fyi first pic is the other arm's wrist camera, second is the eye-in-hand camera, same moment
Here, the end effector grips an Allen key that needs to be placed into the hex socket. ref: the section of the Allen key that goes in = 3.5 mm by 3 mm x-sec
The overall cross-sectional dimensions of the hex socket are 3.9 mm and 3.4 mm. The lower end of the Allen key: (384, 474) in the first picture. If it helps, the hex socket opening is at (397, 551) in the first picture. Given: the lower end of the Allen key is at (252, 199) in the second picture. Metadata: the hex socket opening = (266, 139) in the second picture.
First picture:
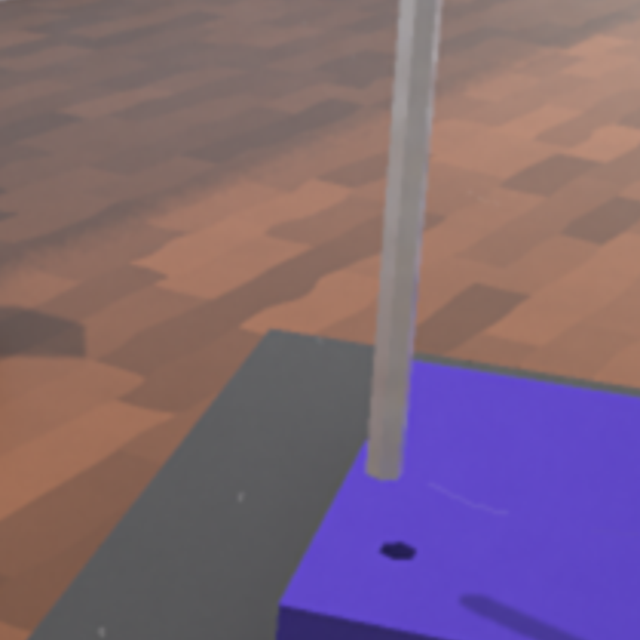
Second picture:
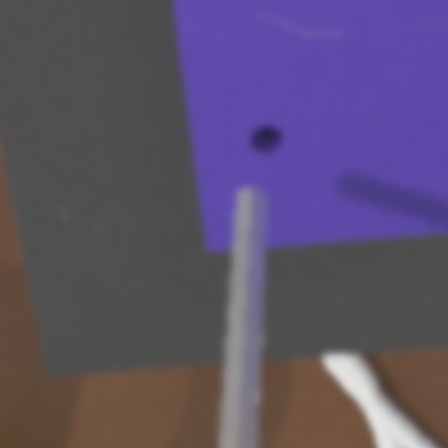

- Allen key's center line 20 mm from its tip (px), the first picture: (400, 265)
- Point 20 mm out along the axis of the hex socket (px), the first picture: (423, 356)
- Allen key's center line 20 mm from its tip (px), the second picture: (245, 315)
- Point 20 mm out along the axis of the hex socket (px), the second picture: (271, 247)
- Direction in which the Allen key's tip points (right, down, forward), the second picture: [0.10, -0.46, 0.88]
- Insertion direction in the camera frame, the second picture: [0.05, -0.47, 0.88]
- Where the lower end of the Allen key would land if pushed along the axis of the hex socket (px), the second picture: (250, 155)
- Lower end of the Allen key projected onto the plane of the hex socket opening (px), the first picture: (374, 555)
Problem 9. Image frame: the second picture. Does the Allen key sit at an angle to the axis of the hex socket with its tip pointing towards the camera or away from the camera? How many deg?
1° away
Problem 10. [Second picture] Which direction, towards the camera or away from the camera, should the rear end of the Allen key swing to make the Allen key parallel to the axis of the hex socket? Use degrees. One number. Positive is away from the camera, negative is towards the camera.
1
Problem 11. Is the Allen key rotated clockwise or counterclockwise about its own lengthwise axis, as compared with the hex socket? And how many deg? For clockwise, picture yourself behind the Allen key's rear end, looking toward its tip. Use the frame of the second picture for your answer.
Hard to tell from this view: somewhere between 28° clockwise and 11° counterclockwise. A closer look or another angle would help.
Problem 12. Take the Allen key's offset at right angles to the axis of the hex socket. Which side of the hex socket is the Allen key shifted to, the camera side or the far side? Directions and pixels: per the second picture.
The far side, 2 mm.
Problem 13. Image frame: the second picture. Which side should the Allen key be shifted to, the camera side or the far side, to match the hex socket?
The camera side, 2 mm.
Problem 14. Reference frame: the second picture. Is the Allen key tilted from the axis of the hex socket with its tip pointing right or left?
Right
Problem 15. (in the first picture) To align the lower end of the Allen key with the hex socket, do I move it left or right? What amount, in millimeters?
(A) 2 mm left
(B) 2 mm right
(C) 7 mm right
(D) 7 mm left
B
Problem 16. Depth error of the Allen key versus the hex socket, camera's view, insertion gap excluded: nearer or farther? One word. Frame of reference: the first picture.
nearer
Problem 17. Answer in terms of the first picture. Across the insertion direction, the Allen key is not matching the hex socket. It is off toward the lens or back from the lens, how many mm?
Toward the lens, 2 mm.
